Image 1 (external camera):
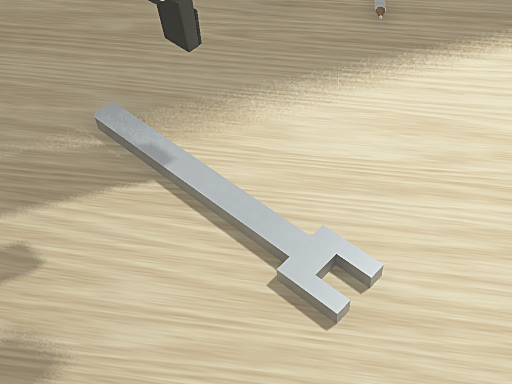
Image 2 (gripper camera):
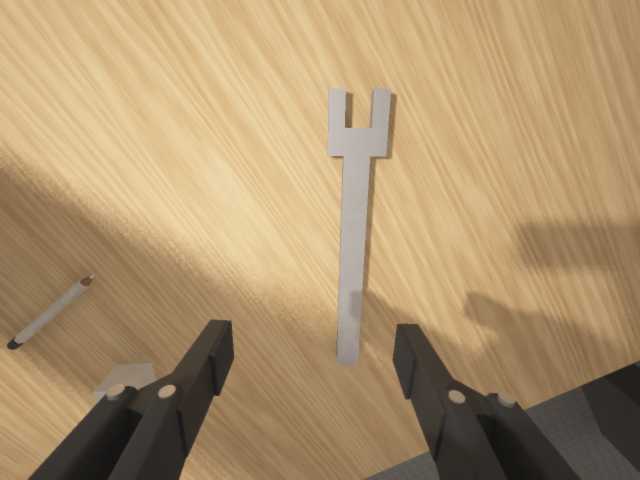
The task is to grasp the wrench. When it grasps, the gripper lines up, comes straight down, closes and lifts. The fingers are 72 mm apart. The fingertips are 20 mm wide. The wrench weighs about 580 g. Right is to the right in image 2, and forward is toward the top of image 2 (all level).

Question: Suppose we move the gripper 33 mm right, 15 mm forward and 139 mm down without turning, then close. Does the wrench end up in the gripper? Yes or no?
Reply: Yes

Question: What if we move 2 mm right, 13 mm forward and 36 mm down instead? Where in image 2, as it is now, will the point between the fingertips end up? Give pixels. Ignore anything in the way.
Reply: (317, 279)

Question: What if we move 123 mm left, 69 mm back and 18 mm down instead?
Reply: (102, 422)

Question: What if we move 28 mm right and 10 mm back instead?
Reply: (375, 359)

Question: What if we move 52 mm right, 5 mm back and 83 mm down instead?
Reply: (387, 273)
